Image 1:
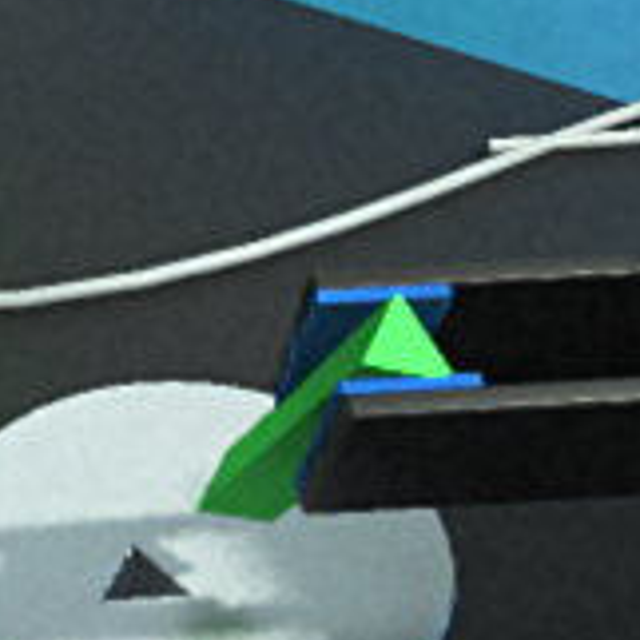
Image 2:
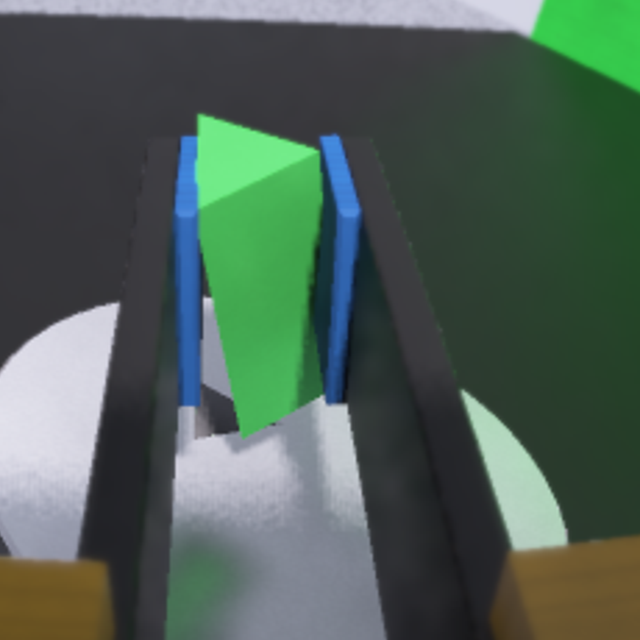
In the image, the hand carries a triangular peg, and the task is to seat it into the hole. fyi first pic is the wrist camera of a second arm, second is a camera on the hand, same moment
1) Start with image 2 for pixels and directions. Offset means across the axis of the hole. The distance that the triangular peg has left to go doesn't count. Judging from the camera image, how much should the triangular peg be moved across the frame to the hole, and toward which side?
6 mm toward the left
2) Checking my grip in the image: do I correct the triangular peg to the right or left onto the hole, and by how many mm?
Left, 6 mm
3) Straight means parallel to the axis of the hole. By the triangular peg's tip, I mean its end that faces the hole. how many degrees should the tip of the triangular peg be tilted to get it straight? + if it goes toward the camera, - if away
+25°
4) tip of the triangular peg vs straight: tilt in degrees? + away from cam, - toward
+25°
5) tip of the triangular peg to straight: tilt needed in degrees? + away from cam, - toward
-25°
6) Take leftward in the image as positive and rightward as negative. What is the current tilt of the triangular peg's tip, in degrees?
-16°
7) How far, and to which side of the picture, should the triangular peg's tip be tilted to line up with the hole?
16° to the left
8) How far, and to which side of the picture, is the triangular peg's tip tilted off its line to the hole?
16° to the right
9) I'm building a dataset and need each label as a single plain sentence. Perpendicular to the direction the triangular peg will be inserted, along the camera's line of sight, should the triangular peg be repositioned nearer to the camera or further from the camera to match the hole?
It should be repositioned further from the camera.
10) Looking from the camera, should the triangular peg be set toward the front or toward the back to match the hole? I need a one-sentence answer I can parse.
It should be set toward the back.
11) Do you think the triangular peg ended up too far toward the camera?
Yes
